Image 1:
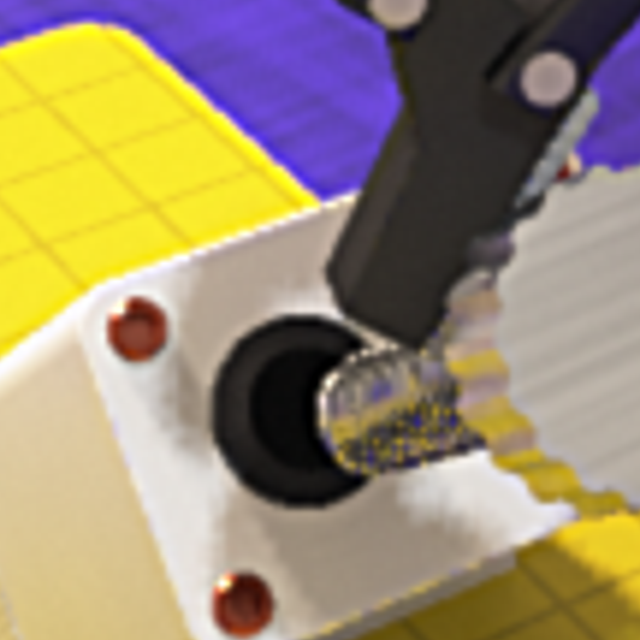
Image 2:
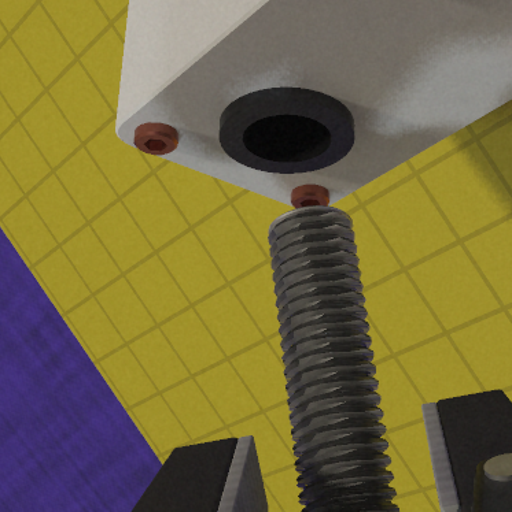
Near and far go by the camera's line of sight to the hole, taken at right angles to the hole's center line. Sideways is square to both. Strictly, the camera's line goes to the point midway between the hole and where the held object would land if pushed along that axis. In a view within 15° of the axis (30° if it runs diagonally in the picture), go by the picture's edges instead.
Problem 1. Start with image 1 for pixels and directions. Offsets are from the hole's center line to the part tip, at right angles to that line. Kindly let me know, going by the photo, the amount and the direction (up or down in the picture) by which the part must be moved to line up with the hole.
Up, 3.5 mm
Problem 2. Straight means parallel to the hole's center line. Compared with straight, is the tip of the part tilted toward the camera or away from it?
The tip is tilted 4° toward the camera.
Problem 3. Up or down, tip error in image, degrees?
Up 5°
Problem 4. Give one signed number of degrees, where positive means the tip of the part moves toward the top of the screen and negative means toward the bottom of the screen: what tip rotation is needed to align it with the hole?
-5
